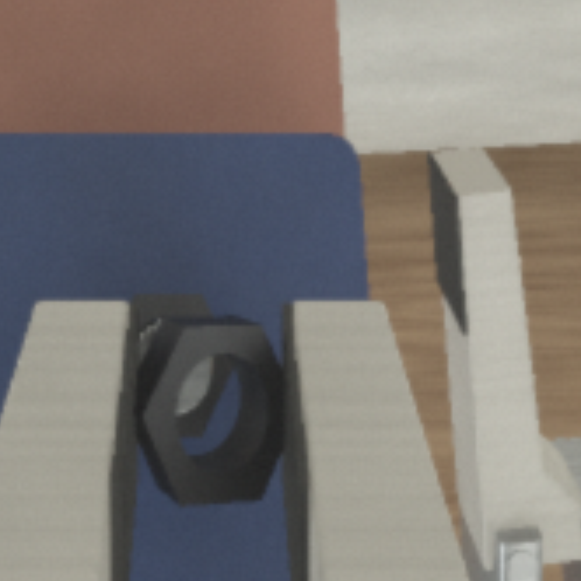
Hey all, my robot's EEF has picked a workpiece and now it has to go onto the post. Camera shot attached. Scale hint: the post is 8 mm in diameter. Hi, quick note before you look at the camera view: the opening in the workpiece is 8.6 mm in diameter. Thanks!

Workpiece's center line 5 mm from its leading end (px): [215, 408]
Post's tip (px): [172, 366]
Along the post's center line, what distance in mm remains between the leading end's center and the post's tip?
Hard to tell when looking along the axis: about 1 to 16 mm. A look from the side would settle it.
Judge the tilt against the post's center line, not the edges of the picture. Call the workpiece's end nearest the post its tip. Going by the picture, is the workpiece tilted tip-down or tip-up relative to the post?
tip-up
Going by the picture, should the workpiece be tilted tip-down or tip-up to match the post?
tip-down
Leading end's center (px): [196, 397]
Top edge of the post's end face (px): [172, 319]
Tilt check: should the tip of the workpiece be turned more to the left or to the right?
right
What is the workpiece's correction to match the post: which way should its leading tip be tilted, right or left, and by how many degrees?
Right, 16.7 degrees
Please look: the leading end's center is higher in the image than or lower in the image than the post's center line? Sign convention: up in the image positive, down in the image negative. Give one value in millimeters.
-2
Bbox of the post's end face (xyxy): [132, 319, 211, 414]
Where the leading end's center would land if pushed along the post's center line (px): [194, 395]
